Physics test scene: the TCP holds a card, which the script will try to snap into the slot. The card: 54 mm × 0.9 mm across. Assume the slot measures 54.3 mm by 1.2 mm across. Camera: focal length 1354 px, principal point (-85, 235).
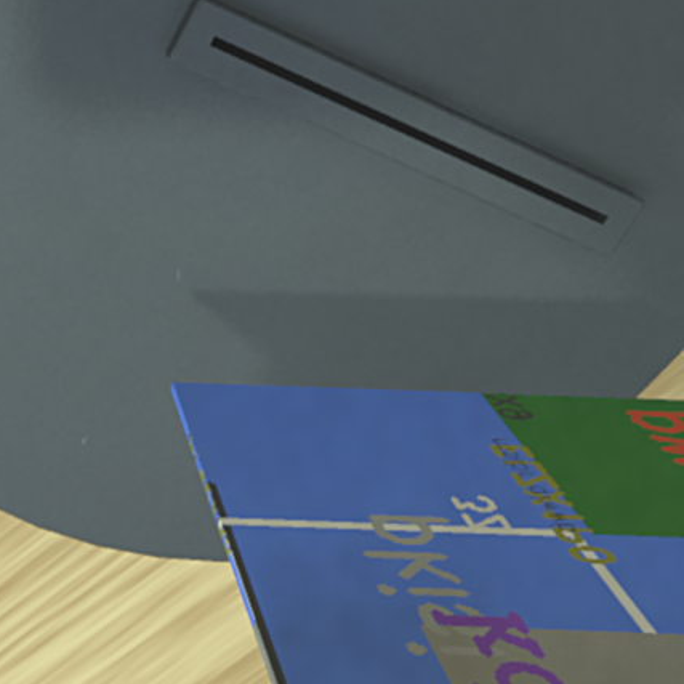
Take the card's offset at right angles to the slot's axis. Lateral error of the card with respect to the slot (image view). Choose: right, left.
Left
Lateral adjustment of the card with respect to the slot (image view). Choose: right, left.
Right
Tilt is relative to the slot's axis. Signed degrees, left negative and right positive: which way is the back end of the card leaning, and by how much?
-2°
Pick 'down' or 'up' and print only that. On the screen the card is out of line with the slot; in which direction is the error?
down
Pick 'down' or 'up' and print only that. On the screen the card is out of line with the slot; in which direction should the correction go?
up
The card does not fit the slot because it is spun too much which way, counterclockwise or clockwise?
counterclockwise
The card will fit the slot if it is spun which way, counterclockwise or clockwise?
clockwise
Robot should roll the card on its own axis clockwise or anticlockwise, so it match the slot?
clockwise
